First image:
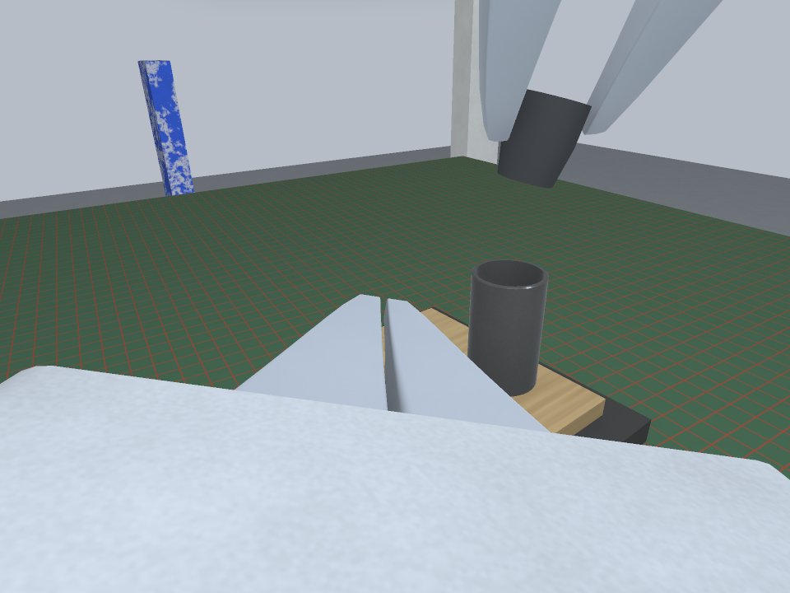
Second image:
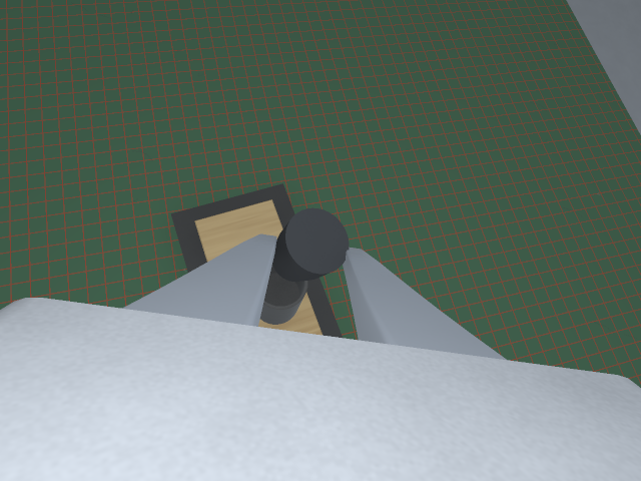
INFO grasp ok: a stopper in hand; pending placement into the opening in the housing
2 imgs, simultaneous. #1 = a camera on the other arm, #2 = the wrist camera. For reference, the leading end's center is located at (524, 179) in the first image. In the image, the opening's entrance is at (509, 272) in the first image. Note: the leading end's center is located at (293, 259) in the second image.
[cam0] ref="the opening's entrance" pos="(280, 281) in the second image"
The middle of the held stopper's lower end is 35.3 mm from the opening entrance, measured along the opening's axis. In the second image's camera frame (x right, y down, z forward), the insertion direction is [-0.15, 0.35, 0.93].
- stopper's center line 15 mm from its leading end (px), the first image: (538, 137)
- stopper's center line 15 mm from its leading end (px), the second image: (305, 250)
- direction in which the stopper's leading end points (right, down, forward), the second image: [-0.39, 0.30, 0.87]
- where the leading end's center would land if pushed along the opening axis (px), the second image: (287, 279)
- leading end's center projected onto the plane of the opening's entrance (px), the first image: (516, 270)

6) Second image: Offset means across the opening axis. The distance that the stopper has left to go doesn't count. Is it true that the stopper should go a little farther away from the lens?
No

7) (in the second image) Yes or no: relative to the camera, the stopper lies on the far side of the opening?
Yes

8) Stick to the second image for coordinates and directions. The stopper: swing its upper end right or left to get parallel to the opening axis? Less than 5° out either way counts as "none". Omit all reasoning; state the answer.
left

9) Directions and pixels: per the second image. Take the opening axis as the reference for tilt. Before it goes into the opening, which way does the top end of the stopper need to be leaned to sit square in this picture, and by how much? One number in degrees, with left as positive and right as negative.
15°

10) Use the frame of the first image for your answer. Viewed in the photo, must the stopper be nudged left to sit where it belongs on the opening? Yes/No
Yes

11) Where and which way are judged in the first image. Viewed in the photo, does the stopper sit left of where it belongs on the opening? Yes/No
No
